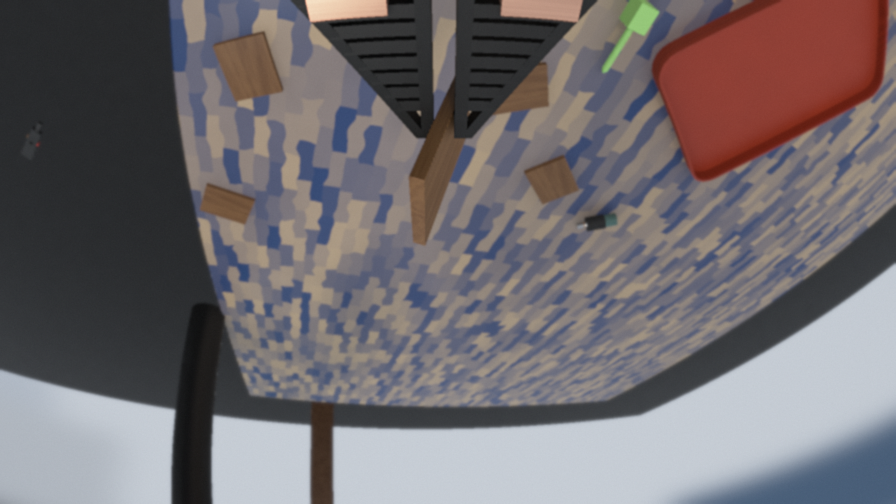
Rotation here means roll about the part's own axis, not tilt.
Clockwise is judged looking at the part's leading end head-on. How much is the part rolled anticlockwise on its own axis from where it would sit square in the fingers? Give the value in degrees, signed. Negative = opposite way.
18
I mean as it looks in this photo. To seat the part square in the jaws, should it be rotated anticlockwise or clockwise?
Anticlockwise
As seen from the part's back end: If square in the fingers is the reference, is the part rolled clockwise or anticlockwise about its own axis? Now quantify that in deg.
Clockwise, 18°
